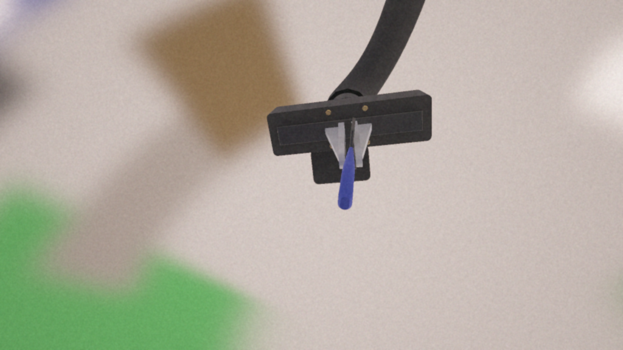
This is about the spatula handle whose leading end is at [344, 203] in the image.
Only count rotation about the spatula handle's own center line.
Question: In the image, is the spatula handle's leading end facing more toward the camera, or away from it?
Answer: toward
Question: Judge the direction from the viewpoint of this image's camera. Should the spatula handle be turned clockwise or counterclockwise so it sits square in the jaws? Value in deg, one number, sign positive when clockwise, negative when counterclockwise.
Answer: -10
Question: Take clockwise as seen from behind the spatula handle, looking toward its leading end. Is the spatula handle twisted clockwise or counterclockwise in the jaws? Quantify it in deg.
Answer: counterclockwise, 10 degrees
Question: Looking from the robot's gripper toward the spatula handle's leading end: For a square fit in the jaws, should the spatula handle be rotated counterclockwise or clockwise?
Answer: clockwise
